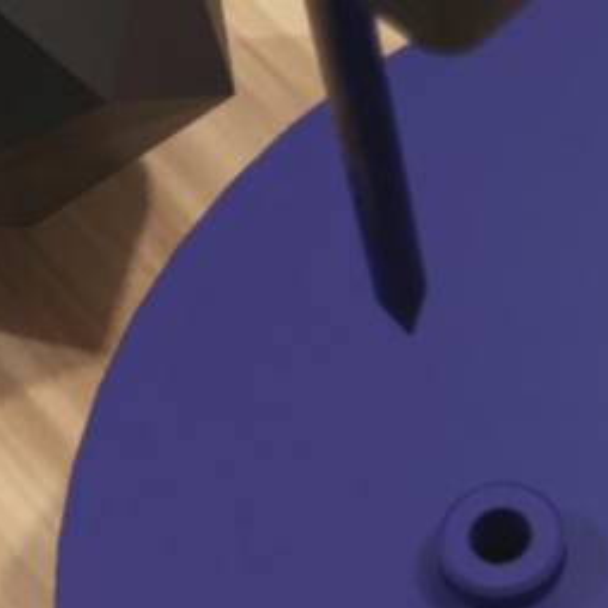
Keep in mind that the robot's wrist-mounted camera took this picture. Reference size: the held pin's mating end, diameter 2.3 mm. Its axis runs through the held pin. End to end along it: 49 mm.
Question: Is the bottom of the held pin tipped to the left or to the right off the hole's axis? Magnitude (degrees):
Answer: Right, 1 degree
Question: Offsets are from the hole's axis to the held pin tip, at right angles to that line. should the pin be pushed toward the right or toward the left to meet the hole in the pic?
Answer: toward the right
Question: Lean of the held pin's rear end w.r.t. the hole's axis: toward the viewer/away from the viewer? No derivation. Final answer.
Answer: Toward
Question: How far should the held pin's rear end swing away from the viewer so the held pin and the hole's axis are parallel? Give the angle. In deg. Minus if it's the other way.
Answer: +3
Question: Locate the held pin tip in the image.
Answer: [409, 331]
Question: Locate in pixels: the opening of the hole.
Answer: [500, 535]
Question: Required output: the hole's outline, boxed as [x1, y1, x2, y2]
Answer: [468, 507, 532, 564]
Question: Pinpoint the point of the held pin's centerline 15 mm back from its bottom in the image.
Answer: [363, 117]
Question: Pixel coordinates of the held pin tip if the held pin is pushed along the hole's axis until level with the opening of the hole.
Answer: [447, 541]
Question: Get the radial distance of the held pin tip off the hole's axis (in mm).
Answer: 2.9 mm
